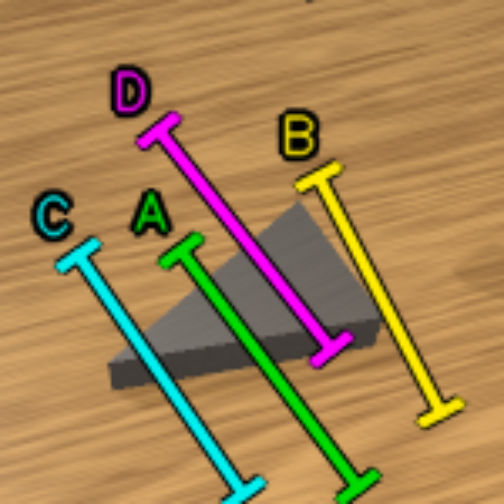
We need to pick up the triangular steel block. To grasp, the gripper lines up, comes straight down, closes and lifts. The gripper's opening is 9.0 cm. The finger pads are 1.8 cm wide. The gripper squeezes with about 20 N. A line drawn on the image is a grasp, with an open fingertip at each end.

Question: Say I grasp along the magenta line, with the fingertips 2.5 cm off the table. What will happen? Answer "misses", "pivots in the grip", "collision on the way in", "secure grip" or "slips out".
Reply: misses
